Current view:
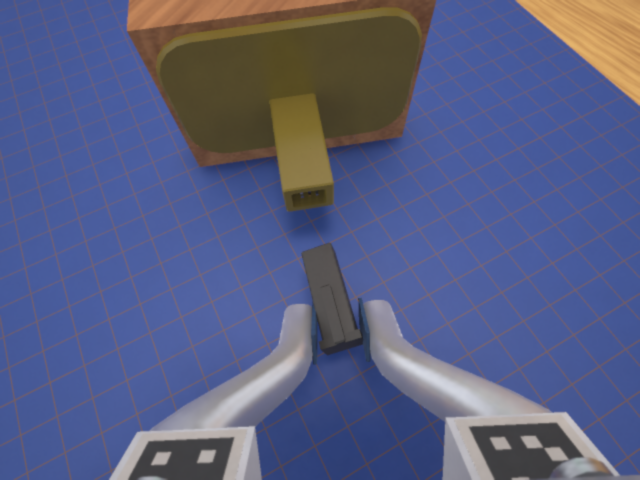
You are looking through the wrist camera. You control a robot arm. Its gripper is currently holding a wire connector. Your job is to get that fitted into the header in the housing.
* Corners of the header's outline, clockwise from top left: (290, 194), (326, 188), (326, 202), (293, 208)
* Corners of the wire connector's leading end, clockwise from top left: (300, 251), (330, 241), (335, 251), (306, 261)
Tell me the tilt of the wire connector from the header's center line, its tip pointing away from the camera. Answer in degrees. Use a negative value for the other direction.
6
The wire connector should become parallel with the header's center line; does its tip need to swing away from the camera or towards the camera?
Towards
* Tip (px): (318, 251)
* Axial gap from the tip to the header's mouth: 11.4 mm
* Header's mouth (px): (309, 198)
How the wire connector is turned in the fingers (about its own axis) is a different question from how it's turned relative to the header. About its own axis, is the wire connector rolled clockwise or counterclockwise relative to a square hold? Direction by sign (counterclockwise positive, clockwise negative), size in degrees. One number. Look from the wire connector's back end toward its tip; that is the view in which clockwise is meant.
12
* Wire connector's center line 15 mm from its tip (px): (331, 302)
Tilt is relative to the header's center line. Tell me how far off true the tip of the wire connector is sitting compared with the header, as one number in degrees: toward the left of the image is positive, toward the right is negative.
5°
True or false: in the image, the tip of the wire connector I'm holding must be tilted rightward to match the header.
True
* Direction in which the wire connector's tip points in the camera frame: [-0.23, -0.84, 0.50]
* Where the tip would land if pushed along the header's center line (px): (311, 215)
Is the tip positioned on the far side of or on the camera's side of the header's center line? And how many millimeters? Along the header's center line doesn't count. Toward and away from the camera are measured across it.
9.1 mm to the far side
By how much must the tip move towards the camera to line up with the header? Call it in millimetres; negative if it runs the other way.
9.1
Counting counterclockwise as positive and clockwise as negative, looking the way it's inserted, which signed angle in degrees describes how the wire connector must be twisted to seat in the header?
-12°
